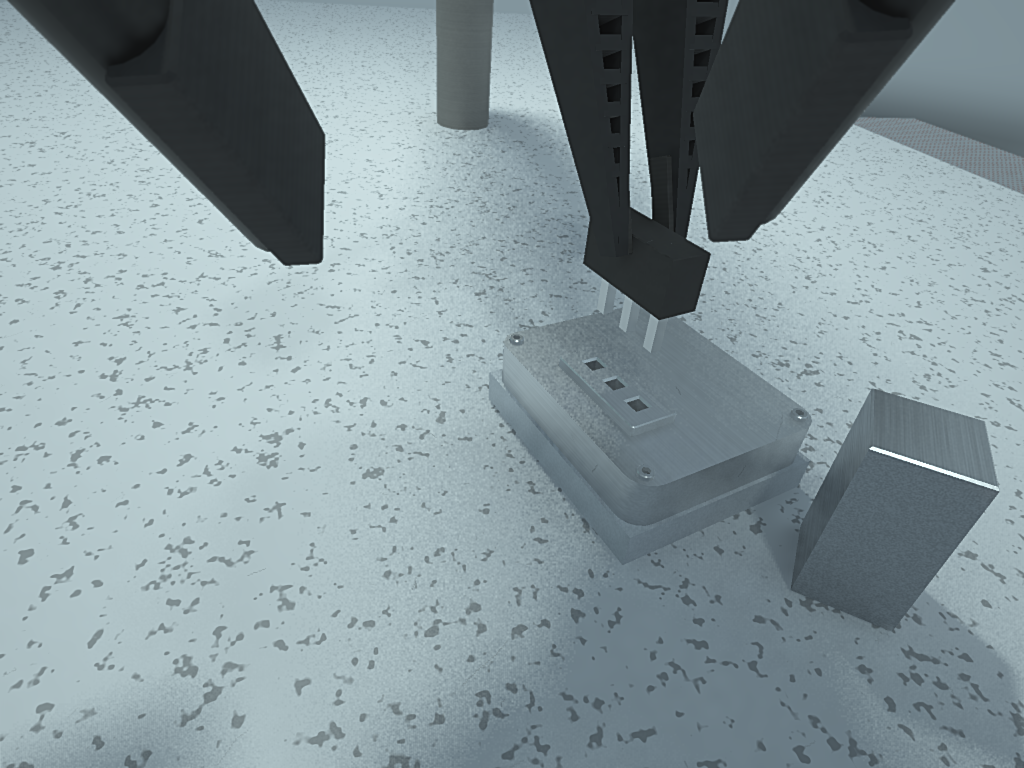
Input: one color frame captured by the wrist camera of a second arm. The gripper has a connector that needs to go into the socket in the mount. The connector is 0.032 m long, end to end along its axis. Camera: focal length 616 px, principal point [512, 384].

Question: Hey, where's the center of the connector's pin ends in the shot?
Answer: [627, 328]
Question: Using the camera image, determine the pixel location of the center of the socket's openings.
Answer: [615, 382]
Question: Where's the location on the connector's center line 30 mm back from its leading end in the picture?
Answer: [646, 237]
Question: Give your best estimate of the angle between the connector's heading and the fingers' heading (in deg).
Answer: 22°
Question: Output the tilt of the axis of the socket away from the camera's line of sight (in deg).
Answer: 55°
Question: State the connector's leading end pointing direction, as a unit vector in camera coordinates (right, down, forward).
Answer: [-0.07, 0.80, 0.59]
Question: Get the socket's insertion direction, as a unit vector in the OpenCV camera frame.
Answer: [-0.07, 0.80, 0.59]
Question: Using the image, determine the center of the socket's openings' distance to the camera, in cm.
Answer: 20.7 cm
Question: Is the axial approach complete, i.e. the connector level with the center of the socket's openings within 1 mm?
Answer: No
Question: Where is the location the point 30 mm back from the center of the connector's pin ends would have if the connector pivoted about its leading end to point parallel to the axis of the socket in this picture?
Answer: [646, 237]
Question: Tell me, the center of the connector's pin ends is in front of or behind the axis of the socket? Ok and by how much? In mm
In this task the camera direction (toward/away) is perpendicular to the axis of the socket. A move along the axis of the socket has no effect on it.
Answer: In front, 0.6 mm
